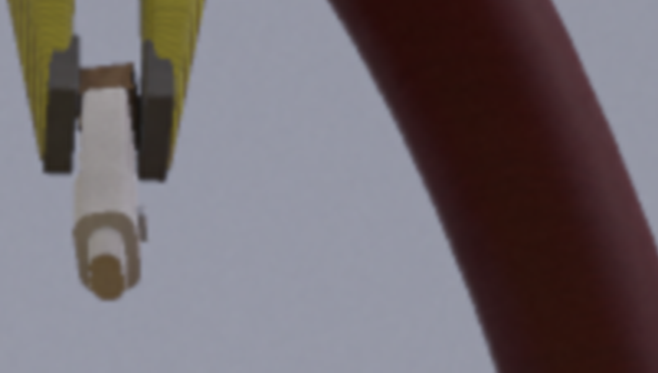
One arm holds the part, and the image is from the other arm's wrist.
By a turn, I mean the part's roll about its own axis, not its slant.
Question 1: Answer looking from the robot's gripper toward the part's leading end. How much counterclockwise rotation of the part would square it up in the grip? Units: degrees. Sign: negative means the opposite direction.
+11

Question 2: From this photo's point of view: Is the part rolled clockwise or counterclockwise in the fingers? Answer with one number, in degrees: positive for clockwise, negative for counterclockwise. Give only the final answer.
-11

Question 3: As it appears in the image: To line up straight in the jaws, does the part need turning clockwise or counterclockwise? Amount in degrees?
Clockwise, 11°
